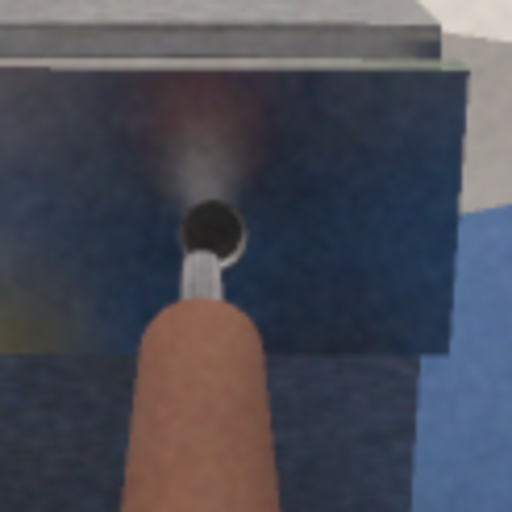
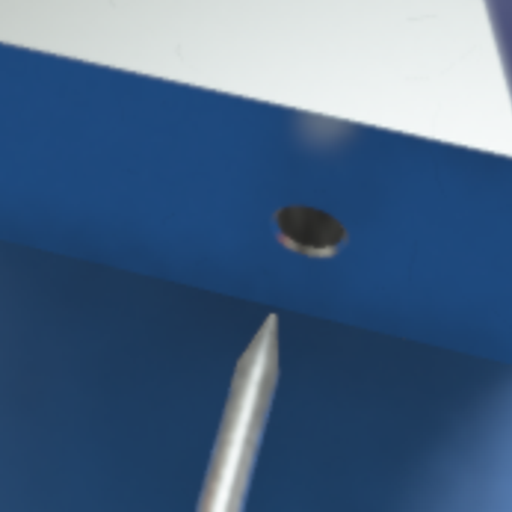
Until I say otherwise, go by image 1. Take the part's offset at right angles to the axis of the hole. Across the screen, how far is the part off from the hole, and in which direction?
1.2 mm to the left

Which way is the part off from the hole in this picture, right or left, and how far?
Left, 1.2 mm

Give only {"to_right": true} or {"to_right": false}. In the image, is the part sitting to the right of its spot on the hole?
{"to_right": false}
